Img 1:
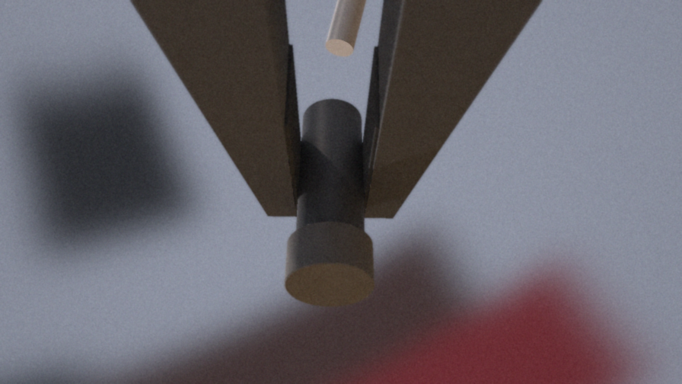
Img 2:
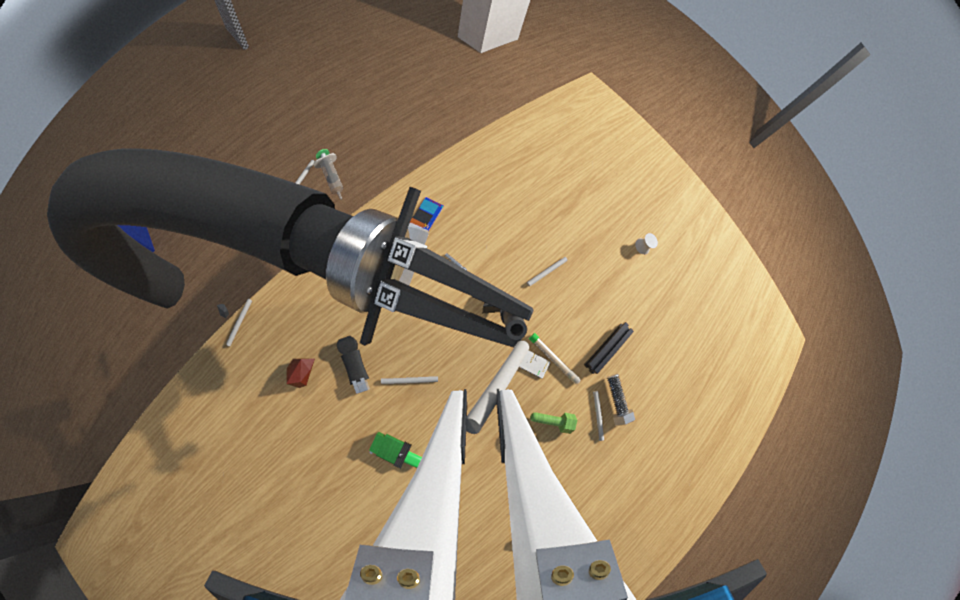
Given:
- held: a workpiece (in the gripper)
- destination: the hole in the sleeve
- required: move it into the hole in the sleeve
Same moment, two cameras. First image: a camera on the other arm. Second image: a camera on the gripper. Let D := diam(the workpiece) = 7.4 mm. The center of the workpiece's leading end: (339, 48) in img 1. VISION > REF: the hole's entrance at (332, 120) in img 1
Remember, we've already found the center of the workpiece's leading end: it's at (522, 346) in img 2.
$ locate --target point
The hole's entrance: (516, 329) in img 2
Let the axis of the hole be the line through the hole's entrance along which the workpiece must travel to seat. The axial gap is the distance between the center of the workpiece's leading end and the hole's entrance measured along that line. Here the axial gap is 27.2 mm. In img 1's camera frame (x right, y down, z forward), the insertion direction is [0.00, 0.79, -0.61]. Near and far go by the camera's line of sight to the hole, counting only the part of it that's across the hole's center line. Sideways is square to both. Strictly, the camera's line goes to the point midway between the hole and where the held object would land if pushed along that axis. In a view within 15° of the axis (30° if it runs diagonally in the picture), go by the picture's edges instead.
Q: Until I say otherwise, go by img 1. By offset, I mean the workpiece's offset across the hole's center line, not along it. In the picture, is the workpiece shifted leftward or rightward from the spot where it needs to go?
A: It's shifted rightward.
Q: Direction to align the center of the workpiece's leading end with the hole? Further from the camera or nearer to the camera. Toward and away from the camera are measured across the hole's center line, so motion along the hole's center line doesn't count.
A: Nearer
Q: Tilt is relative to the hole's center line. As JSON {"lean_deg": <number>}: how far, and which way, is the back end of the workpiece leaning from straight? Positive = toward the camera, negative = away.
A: {"lean_deg": 18.1}
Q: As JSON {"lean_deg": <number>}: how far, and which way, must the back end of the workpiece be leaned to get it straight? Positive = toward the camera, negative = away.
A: {"lean_deg": -18.1}
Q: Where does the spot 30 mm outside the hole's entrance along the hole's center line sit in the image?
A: (333, 38)
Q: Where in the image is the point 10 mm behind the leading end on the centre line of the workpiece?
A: (347, 16)
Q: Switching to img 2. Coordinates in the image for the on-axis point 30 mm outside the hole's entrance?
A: (522, 345)
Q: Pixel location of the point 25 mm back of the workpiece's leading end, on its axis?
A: (510, 367)
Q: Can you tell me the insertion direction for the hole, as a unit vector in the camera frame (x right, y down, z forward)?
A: [0.00, -0.21, 0.98]
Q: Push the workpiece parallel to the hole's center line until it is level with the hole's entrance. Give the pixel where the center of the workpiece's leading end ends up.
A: (517, 332)
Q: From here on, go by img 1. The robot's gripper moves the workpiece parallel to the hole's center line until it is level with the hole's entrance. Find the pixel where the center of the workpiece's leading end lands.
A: (338, 123)
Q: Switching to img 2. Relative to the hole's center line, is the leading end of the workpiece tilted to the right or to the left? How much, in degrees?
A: 21.6 degrees right
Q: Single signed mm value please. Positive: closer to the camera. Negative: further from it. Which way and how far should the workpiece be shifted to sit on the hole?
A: 2
